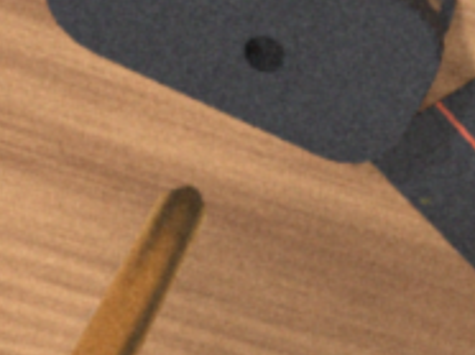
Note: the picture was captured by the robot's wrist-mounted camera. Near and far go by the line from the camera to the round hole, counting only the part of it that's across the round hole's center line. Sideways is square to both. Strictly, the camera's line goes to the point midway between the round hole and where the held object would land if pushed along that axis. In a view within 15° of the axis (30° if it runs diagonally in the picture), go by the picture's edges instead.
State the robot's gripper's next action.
It's lined up and straight, so guide it straight in.
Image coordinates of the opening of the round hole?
(264,54)
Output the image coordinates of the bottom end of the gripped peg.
(190,193)
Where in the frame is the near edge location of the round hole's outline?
(272,38)
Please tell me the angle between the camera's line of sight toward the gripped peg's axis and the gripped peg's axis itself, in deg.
38
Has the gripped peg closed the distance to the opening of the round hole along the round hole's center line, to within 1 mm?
no
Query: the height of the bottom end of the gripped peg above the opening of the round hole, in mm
37.0
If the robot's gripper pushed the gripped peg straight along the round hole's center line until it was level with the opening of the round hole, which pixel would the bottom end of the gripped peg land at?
(264,54)
